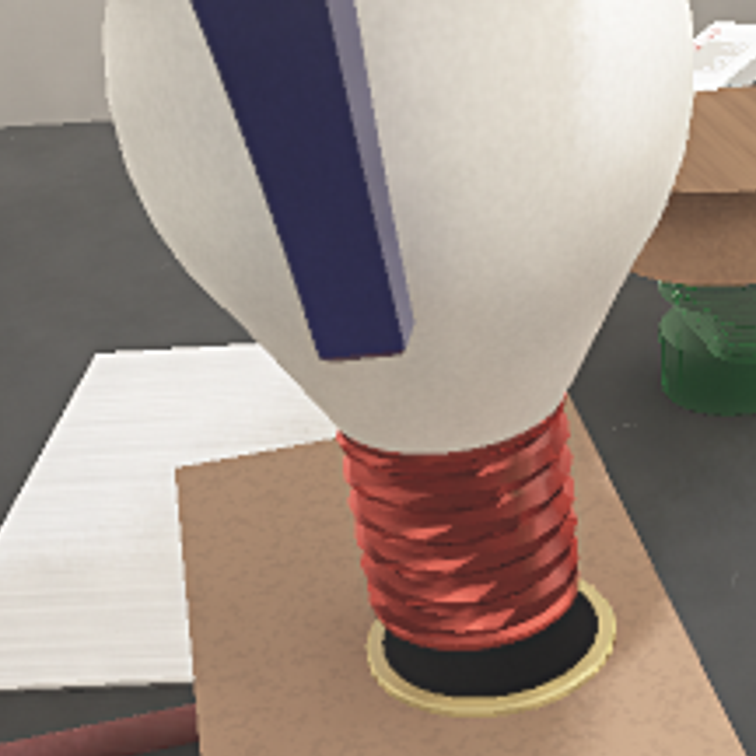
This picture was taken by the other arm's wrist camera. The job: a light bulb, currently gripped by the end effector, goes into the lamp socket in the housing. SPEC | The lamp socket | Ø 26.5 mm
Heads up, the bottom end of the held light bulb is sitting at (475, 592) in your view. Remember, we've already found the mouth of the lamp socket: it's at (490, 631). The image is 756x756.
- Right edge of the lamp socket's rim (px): (597, 616)
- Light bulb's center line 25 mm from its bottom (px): (449, 400)
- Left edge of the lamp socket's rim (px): (382, 646)
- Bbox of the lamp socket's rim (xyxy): [382, 570, 598, 698]
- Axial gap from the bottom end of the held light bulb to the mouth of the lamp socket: 0.54 cm
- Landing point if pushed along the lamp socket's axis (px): (481, 628)
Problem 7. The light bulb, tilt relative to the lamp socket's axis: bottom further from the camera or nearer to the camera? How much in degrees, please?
0°
